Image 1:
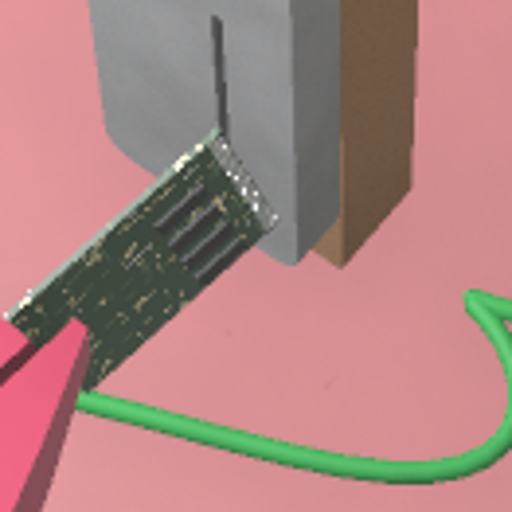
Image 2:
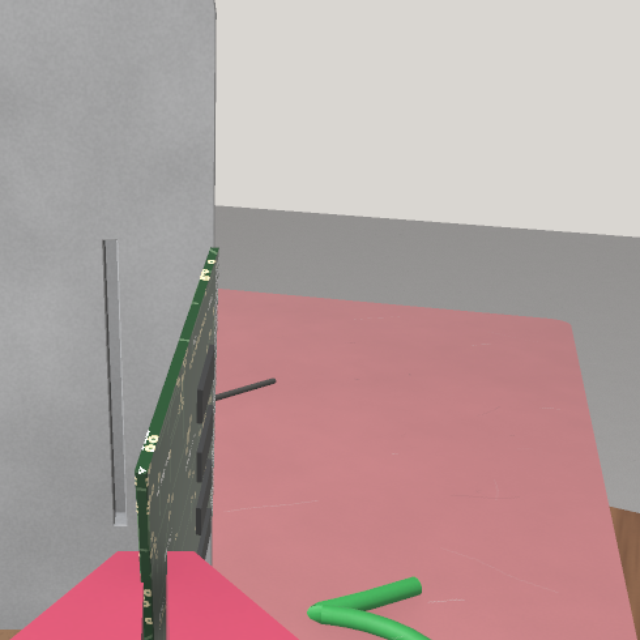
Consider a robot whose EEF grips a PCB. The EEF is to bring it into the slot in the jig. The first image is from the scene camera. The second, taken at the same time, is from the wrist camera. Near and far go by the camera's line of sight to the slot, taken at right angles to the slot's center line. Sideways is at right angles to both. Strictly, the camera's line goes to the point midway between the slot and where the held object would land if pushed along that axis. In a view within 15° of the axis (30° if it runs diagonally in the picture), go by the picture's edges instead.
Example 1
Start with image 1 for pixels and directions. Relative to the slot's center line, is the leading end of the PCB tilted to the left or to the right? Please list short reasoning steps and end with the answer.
Leading end at (249, 176)
30 mm back along its center line: (150, 264)
If it were straight, that would be at (165, 269)
The difference has a component of 13.1 px to the left
At about 4.39 px/mm, that's 13.1 / 4.39 = 3.0 mm
Its tail end leans asin(3.0 / 30) = 6° that way, so its leading end points to the right
Answer: Right
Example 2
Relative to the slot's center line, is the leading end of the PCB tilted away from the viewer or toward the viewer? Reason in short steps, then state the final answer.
If it were straight, the PCB would be seen about 68° from end-on
It's seen about 87° from end-on
Its tail end leans 87 - 68 = 19° away from the viewer, so its leading end points toward the viewer
Answer: Toward
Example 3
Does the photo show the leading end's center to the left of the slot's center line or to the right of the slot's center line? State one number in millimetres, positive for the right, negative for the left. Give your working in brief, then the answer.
Leading end at (249, 176), slot at (221, 97)
Gap along the axis ≈ 14.8 mm
Pushed straight in, it lands at (290, 132)
Its miss has a component of 74.5 px to the right
Scale that way ≈ 4.23 px/mm
Offset = 74.5 / 4.23 = 17.6 mm
Answer: 17.6
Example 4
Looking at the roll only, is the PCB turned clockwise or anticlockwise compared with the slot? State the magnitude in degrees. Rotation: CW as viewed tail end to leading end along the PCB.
1° clockwise
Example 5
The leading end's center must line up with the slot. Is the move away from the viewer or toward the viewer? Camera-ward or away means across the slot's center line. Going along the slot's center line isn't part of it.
Away
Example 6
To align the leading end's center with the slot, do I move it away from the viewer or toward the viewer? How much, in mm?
12.4 mm away
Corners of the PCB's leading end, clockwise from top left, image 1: (218, 128), (222, 133), (278, 220), (274, 215)
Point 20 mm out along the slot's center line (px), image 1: (166, 155)
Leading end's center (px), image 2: (211, 395)
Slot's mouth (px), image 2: (115, 392)
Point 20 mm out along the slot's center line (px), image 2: (110, 429)
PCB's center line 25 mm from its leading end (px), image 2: (191, 477)
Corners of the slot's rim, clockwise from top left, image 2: (103, 241), (116, 241), (126, 524), (114, 524)
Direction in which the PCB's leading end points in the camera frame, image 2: [0.21, -0.56, 0.80]
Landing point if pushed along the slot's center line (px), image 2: (207, 370)
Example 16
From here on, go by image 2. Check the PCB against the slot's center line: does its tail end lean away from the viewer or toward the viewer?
Away
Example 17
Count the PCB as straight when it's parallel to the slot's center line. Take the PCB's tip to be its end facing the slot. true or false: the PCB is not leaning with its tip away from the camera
true
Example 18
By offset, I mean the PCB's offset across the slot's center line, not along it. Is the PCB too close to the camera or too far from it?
Too close
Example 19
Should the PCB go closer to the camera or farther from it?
Farther
